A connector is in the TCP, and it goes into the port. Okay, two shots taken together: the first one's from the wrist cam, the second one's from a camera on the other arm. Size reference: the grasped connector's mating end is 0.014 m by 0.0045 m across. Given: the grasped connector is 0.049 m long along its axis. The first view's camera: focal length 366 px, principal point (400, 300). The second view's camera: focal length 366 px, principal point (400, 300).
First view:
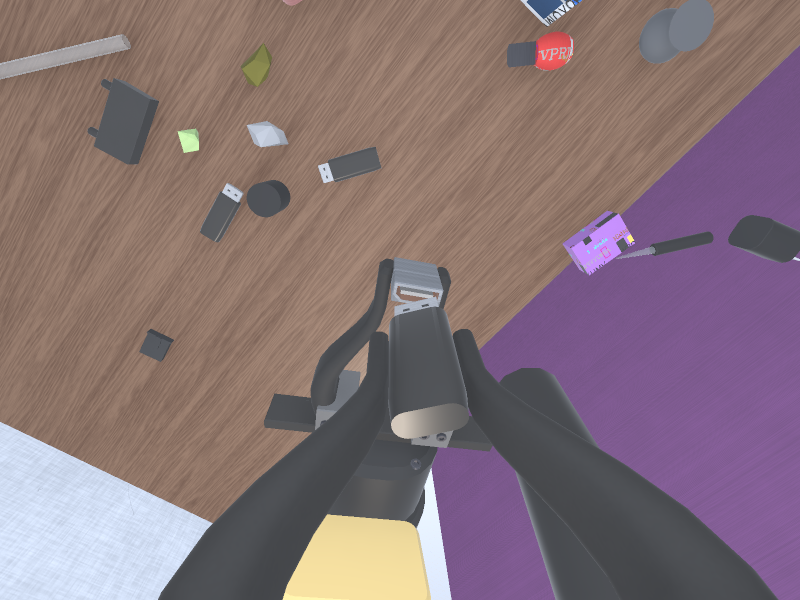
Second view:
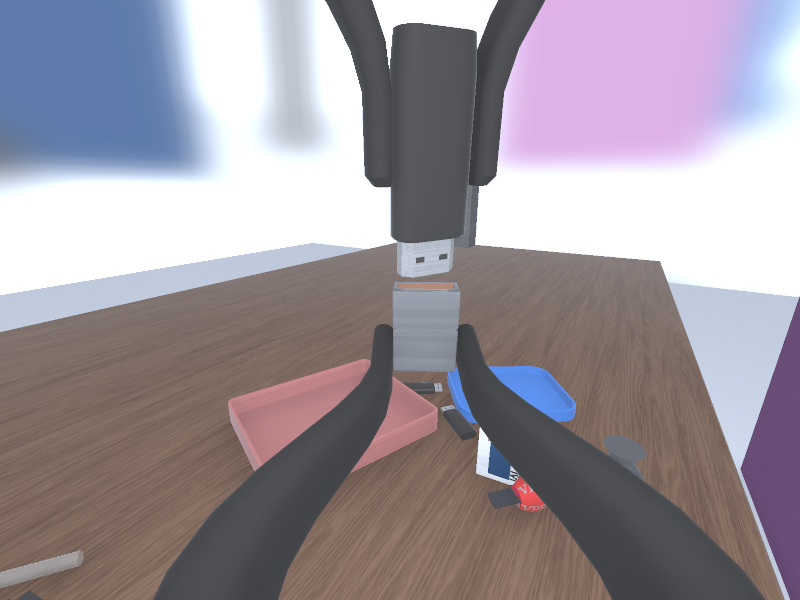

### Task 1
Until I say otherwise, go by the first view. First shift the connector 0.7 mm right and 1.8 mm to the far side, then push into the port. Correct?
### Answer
No. That move goes the wrong way. Roll the connector 26.0° clockwise, as seen from its rear end. Shift the connector 0.7 mm right and 1.8 mm to the near side. Then push it straight in.
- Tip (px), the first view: (416, 306)
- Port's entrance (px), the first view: (417, 295)
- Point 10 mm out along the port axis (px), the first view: (419, 310)
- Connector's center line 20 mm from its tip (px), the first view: (420, 342)
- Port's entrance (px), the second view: (426, 286)
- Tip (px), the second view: (426, 272)
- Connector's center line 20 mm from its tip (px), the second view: (429, 187)
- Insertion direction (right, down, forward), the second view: [0.00, 0.92, 0.39]
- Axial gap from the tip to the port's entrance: 4.5 mm
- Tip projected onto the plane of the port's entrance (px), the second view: (426, 289)
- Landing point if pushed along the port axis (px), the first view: (415, 300)

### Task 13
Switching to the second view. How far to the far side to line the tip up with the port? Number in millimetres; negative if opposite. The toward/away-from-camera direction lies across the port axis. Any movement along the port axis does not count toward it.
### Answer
1.9

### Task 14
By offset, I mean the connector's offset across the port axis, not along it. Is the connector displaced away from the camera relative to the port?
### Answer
No
